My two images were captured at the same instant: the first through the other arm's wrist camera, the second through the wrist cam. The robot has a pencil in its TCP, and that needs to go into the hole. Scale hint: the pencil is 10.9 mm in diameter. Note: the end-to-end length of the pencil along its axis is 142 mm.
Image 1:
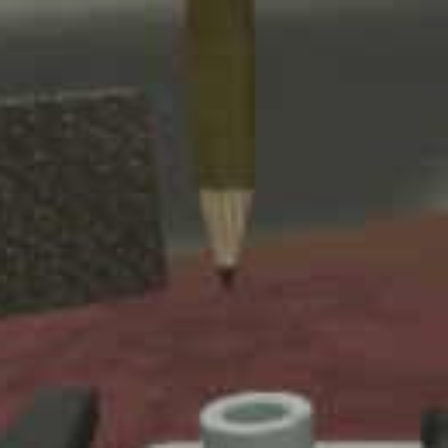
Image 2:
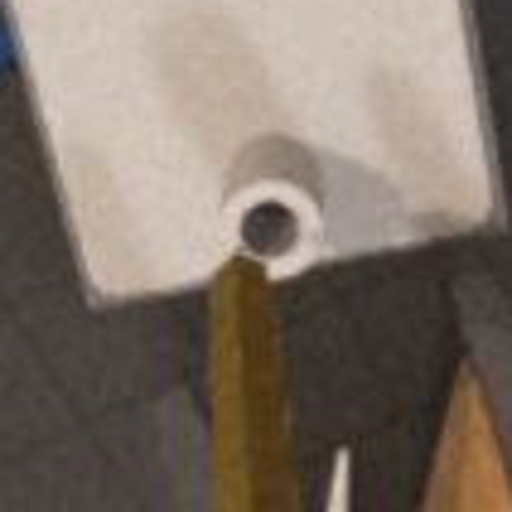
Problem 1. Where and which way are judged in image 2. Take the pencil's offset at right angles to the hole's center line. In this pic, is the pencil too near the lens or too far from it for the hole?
Too near
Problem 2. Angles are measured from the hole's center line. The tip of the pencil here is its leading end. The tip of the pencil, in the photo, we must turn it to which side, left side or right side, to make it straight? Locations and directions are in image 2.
right
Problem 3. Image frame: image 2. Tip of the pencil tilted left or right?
Left
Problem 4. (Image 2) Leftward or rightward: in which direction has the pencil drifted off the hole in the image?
Leftward
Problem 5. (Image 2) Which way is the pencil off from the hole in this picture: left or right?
left
